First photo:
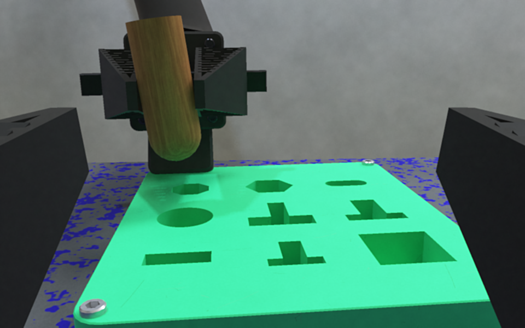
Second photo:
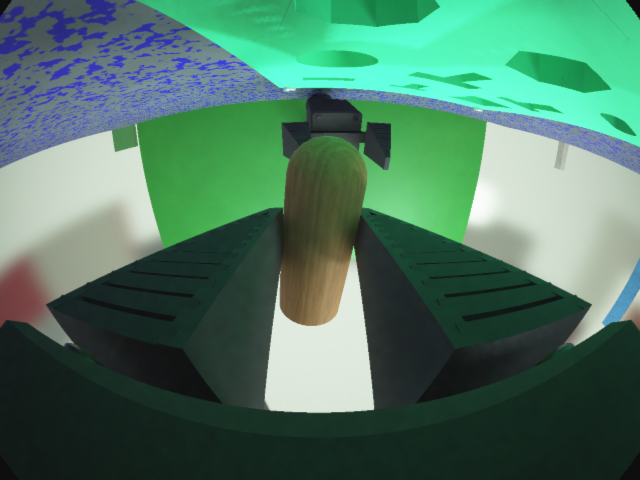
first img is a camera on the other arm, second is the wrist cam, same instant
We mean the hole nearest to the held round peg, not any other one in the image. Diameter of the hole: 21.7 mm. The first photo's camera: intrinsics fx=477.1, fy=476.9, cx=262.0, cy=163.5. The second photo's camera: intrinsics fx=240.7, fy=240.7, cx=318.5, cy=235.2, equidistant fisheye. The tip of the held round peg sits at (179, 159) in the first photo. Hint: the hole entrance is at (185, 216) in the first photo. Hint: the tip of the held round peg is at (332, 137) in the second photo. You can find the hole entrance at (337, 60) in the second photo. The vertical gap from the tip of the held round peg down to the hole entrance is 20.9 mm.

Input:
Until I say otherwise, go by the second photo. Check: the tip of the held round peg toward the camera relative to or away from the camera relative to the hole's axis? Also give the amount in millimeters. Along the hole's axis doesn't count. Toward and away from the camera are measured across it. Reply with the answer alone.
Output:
Toward, 8.7 mm

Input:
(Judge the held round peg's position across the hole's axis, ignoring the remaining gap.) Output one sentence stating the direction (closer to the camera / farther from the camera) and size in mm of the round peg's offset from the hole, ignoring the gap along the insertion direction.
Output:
The round peg is 8.7 mm closer to the camera.

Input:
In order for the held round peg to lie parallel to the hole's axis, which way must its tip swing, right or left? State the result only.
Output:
Left

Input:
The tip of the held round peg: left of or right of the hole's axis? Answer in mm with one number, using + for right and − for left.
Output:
-1.0

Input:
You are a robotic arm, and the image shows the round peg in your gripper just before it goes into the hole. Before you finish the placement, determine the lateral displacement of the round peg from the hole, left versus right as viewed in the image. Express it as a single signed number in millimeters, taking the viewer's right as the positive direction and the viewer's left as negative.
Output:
-1.0 mm
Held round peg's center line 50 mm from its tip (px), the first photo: (155, 28)
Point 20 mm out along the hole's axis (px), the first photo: (182, 167)
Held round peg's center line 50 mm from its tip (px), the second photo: (310, 296)
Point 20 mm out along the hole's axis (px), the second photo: (336, 131)
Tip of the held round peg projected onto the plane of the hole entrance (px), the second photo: (332, 52)
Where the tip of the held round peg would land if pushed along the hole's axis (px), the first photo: (182, 209)

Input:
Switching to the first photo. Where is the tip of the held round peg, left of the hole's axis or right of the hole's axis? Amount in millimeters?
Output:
Left, 1.0 mm
